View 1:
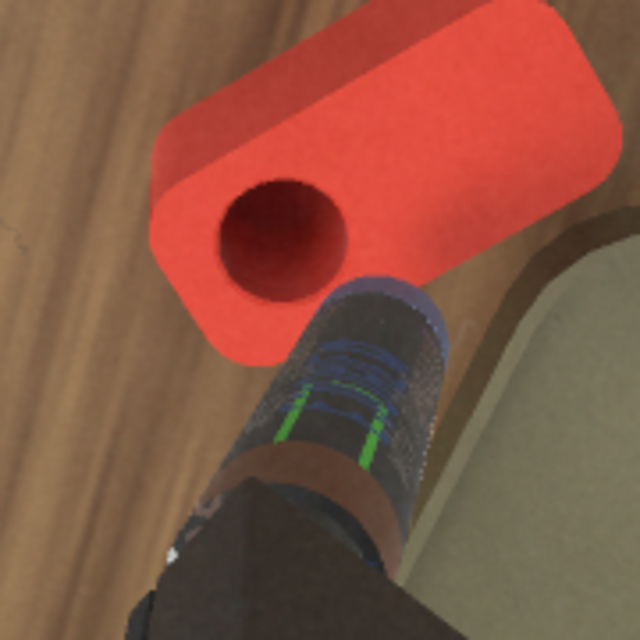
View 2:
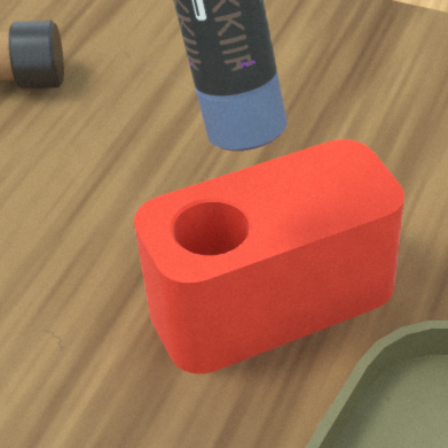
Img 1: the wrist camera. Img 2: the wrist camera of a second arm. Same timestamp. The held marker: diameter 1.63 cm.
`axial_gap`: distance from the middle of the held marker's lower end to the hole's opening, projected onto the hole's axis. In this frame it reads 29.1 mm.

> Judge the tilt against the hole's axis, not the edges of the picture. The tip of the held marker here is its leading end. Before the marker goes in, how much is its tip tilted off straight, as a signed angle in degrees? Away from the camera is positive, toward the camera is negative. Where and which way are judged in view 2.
-13°
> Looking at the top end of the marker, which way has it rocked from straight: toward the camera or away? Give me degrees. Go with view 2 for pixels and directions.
Away from the camera, 13°
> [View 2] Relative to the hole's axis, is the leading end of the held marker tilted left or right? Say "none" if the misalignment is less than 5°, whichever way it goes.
Right
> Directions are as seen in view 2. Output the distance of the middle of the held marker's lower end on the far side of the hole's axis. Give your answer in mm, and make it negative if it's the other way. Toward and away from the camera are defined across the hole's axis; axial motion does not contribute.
-4
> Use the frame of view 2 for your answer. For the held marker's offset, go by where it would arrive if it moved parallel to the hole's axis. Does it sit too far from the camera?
No.
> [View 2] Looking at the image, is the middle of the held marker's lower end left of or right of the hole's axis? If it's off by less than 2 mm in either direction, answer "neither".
Right
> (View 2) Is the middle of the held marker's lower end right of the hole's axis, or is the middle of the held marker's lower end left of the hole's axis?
Right
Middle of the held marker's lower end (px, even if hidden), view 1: (379, 342)
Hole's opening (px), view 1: (283, 243)
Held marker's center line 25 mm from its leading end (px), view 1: (359, 390)
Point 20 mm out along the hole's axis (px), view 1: (292, 298)
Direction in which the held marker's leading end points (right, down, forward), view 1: [0.20, -0.10, 0.97]
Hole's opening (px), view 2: (211, 226)
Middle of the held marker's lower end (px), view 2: (248, 133)
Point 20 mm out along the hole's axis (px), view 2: (205, 158)
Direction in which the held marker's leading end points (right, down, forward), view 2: [0.14, 0.78, 0.61]
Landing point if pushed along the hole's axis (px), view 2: (252, 234)
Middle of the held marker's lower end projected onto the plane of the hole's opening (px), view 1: (356, 256)
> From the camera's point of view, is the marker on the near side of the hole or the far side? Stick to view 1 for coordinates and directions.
The far side.
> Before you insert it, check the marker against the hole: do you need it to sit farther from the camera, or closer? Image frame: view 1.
Closer
